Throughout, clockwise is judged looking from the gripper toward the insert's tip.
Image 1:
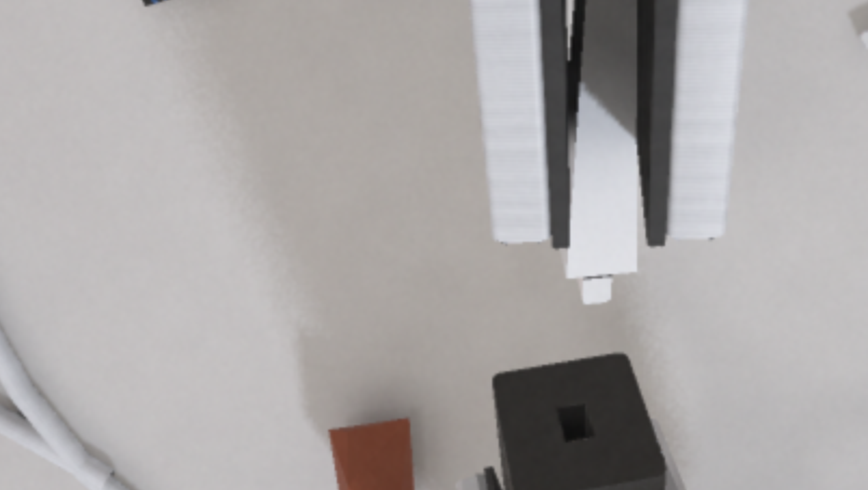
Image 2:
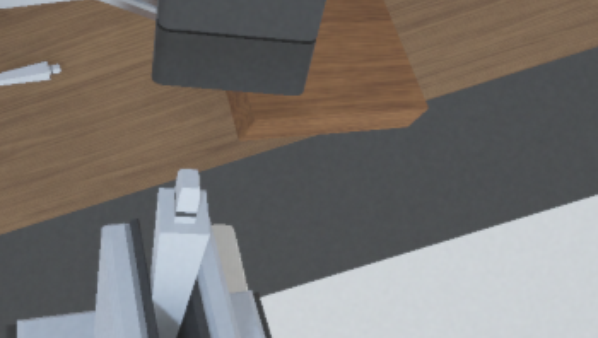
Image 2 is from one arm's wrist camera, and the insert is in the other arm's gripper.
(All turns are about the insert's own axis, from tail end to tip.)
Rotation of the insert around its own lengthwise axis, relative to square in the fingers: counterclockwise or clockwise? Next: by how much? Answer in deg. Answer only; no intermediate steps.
Counterclockwise, 9°
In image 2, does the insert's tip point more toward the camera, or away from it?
Toward
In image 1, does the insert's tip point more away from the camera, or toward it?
Away
